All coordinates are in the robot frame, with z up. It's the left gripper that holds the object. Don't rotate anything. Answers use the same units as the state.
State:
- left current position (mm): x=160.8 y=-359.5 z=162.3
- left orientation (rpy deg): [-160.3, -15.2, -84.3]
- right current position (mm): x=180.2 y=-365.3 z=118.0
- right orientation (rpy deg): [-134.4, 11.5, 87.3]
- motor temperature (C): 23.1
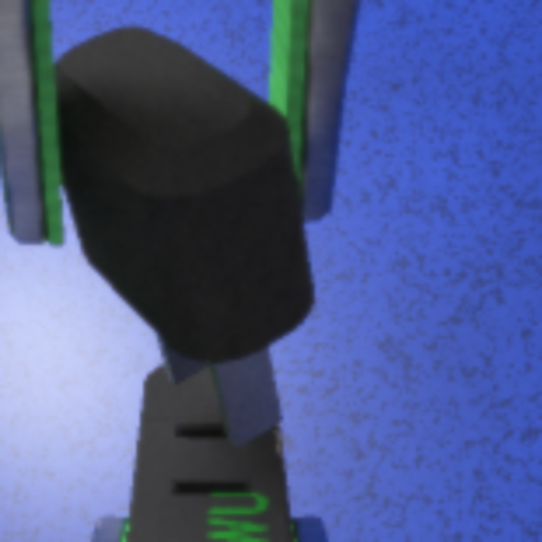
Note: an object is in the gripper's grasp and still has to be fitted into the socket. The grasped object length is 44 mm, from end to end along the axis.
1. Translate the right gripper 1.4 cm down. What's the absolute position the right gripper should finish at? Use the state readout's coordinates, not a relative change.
x=180.2 y=-365.3 z=104.0
